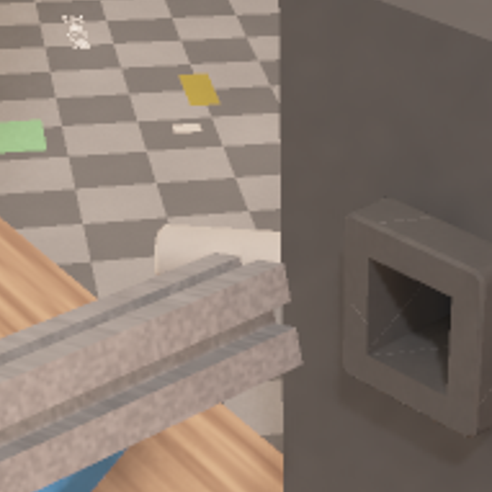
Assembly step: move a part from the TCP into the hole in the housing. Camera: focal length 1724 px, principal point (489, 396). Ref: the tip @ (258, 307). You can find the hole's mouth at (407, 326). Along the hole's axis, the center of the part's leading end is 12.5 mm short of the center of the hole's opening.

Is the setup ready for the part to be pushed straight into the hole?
Not yet. Roll the part 14° clockwise, as seen from its tail end. Shift the part 7.7 mm down in the image and 3.8 mm toward the camera. Then slide it straight in.
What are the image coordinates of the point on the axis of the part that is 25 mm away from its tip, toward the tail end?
(39, 403)
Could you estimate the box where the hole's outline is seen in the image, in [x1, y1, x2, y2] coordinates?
[366, 256, 451, 396]
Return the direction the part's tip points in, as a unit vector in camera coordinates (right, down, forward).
[0.66, -0.36, 0.66]
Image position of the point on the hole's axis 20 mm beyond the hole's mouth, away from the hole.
(255, 400)
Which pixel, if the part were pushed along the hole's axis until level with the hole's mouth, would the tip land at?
(352, 266)
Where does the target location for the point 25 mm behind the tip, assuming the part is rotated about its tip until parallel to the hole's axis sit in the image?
(39, 403)
